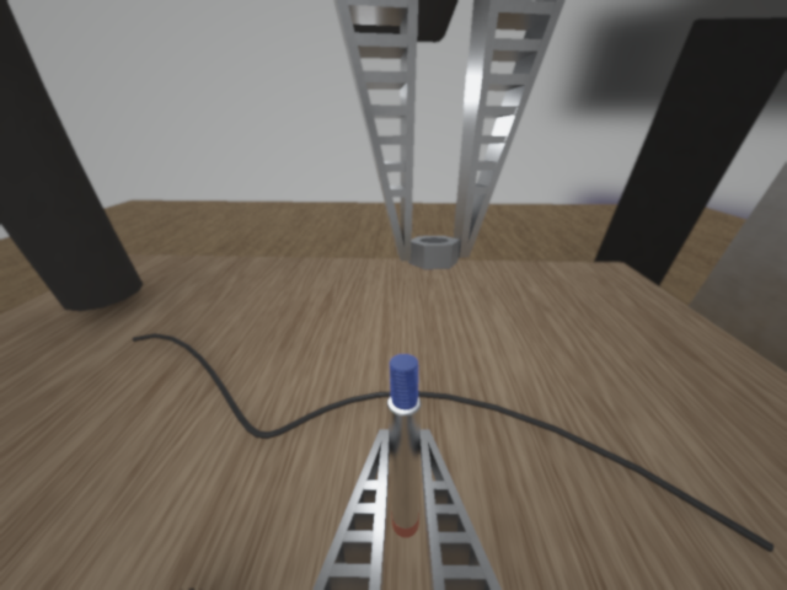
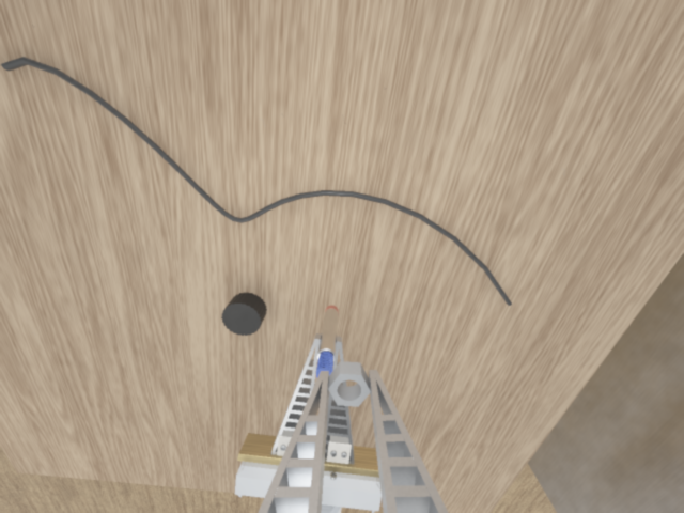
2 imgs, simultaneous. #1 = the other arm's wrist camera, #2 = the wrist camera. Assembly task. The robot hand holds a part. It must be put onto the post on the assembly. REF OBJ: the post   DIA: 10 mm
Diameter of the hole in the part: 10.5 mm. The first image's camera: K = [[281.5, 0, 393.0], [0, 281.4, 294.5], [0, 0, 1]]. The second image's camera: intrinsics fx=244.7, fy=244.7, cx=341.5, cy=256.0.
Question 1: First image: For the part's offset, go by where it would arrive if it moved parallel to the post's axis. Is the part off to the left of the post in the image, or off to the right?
It's off to the right.
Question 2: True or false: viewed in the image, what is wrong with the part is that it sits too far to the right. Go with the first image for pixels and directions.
True
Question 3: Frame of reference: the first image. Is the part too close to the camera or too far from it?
Too far
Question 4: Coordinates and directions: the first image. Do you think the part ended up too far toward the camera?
No
